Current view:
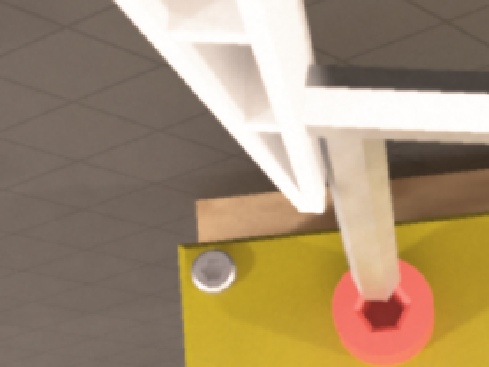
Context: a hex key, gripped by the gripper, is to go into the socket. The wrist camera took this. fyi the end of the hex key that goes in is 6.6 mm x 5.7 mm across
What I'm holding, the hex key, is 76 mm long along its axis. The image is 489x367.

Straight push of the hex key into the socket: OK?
No. Twist the hex key 9° counterclockwise, as seen from its tail end. Move the hex key 1.4 mm down in the image. Then slide it straight in.
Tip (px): [376, 280]
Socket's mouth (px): [382, 306]
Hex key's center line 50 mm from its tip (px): [357, 175]
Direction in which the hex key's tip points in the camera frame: [-0.01, 0.26, 0.97]
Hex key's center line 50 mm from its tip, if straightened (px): [356, 164]
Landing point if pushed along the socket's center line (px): [379, 297]
